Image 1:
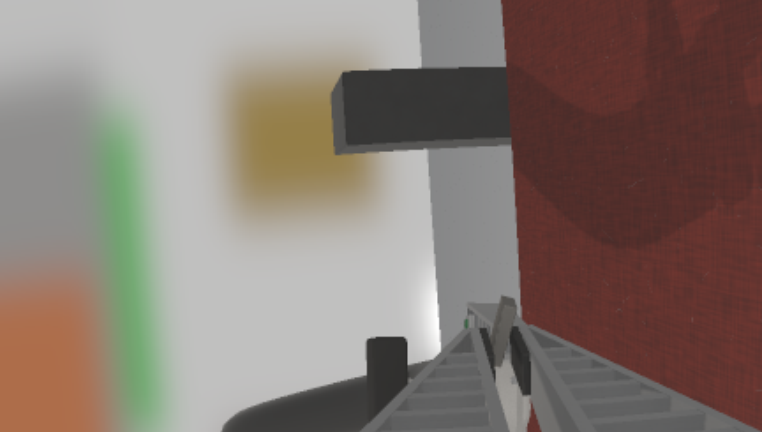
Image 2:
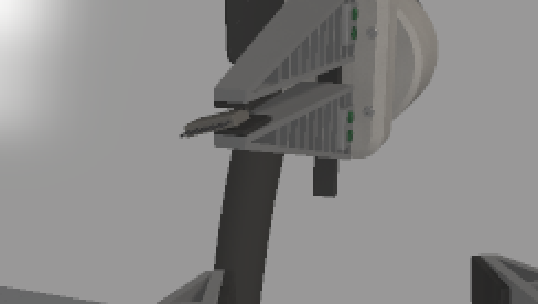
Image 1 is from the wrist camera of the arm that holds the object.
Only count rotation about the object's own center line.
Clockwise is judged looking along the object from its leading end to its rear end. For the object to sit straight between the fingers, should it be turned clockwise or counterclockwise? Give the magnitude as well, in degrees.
Clockwise, 16.7°
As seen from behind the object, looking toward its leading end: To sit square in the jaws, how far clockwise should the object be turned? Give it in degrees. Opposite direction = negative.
-16.7
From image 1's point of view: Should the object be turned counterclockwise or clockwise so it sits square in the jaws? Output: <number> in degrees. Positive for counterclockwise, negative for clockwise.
16.7
